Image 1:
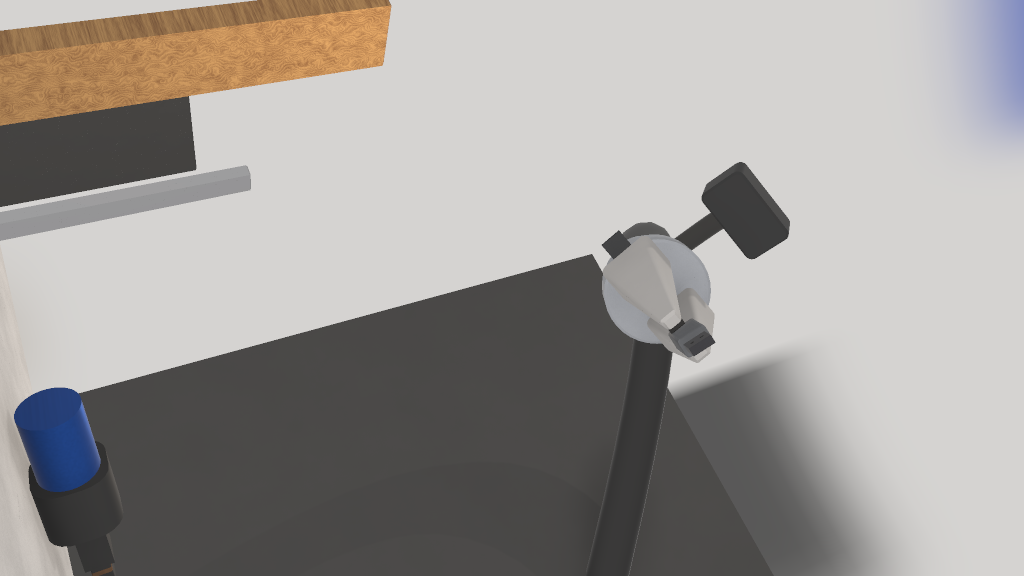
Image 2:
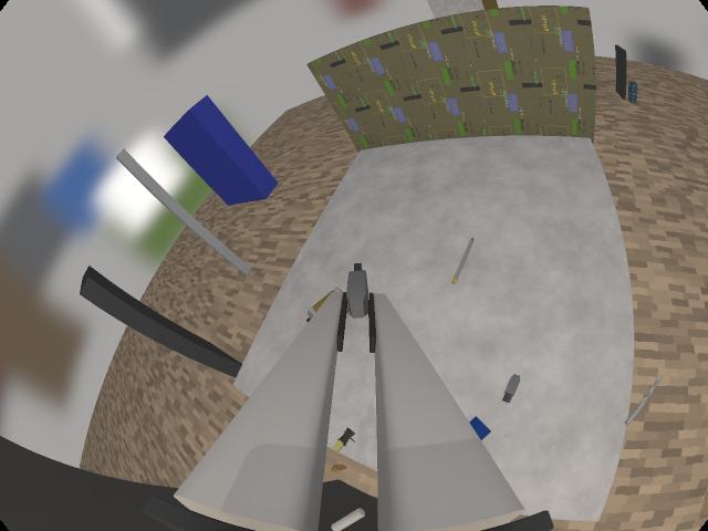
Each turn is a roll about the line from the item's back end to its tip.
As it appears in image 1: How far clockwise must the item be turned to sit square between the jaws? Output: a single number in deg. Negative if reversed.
-8
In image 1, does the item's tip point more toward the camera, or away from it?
Toward
